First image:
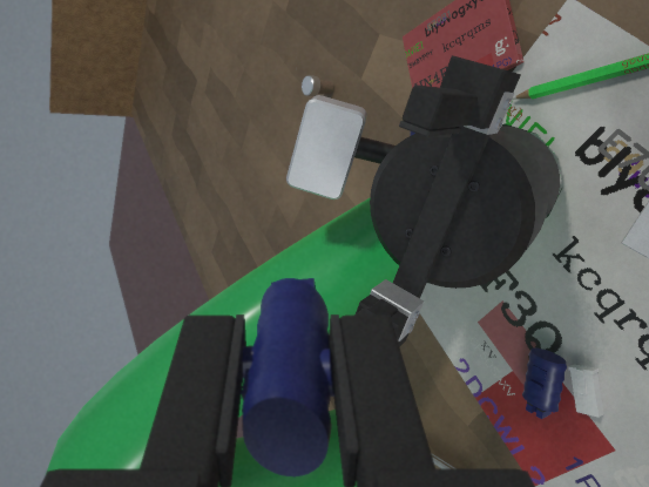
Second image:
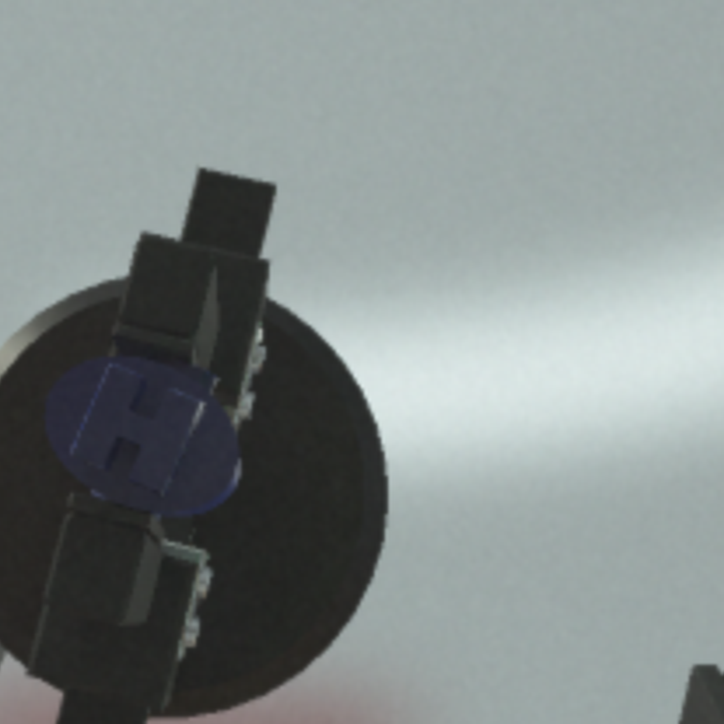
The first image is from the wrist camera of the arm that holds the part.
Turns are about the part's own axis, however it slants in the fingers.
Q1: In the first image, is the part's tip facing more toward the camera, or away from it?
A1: away
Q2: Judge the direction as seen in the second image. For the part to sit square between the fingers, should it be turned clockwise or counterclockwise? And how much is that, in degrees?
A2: 10° counterclockwise
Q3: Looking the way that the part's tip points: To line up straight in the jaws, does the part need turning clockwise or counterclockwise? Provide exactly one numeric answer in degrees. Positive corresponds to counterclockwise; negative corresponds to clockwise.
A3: -10
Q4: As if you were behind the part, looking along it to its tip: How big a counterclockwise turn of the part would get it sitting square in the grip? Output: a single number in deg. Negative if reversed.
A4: -10
